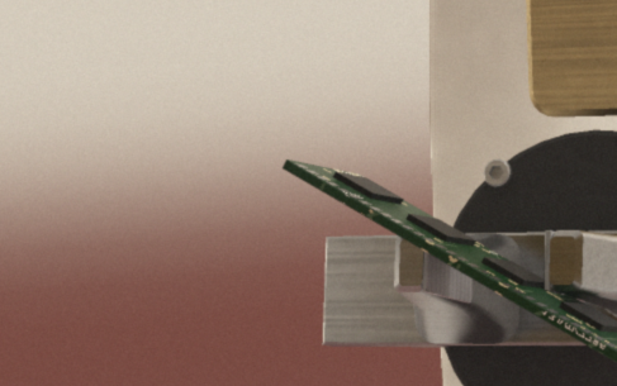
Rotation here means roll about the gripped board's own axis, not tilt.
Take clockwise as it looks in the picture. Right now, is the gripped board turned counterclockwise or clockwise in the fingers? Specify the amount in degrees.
29.6° clockwise
